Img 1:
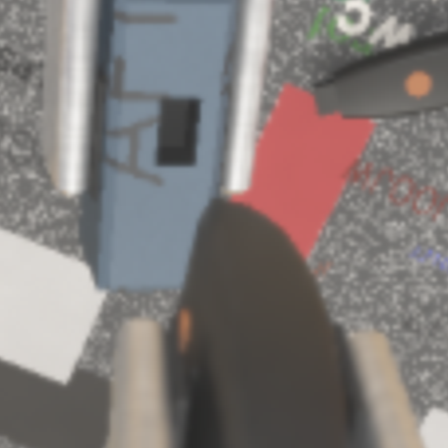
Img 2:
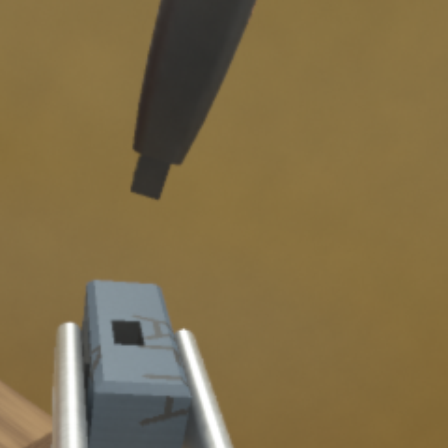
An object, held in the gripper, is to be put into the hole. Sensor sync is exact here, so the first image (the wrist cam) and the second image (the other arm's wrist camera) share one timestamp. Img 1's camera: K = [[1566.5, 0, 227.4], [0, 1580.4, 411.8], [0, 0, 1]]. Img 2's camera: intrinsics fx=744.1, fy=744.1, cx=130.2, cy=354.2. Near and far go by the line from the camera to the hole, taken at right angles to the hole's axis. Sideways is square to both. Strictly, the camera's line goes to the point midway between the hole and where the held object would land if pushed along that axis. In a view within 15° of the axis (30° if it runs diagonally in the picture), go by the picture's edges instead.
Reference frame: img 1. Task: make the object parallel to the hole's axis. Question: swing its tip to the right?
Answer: no
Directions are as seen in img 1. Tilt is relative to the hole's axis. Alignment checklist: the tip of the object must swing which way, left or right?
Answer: left
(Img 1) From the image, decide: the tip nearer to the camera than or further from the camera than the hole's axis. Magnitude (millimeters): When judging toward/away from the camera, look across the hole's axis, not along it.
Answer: 1.2 mm further
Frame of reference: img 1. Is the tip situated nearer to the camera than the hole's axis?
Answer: no
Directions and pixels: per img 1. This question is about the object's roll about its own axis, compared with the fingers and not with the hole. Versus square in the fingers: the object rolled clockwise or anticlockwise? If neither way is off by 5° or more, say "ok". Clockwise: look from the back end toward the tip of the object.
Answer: clockwise
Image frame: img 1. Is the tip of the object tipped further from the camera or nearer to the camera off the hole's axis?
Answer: further
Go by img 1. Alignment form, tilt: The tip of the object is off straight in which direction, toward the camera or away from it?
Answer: The tip is off straight by 7.5° away from the camera.
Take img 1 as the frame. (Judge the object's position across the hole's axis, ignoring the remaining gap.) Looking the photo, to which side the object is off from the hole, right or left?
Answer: Left
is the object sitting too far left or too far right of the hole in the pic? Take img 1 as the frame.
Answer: too far left
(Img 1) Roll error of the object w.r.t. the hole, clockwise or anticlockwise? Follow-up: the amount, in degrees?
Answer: 8.0° clockwise
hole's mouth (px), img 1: (178, 132)
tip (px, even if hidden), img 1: (222, 234)
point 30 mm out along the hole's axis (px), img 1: (238, 247)
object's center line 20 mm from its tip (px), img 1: (235, 318)
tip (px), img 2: (145, 187)
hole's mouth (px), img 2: (127, 332)
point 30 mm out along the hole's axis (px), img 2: (150, 150)
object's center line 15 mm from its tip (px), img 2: (177, 88)
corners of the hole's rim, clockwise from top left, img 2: (111, 319), (140, 321), (145, 346), (114, 344)
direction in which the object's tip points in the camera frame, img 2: [-0.28, 0.82, 0.50]
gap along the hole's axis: 24.0 mm
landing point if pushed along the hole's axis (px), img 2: (127, 328)
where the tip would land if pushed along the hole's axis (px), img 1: (175, 144)
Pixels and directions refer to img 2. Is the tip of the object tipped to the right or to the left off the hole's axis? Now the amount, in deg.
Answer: 10.2° left
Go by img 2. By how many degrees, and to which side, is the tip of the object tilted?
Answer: 10.2° to the left
